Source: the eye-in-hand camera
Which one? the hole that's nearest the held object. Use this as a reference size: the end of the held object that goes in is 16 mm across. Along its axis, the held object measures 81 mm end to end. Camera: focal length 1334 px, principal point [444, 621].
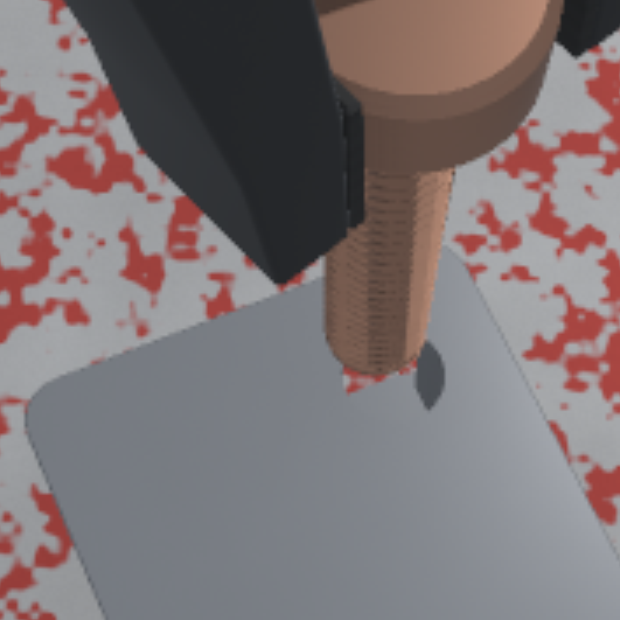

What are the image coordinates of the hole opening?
[393, 374]
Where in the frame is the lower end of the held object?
[374, 330]
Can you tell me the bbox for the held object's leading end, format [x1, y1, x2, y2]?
[327, 287, 421, 374]
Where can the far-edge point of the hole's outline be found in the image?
[396, 328]
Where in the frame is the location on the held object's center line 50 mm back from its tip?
[391, 149]
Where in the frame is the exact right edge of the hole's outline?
[445, 378]
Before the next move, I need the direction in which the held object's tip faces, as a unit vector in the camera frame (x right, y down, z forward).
[-0.09, 0.21, 0.97]
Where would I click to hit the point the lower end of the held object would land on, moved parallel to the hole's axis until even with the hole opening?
[373, 358]
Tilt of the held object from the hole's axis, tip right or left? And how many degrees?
left, 1°
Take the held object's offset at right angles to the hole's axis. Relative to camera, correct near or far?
Near
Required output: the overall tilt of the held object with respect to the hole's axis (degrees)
3°
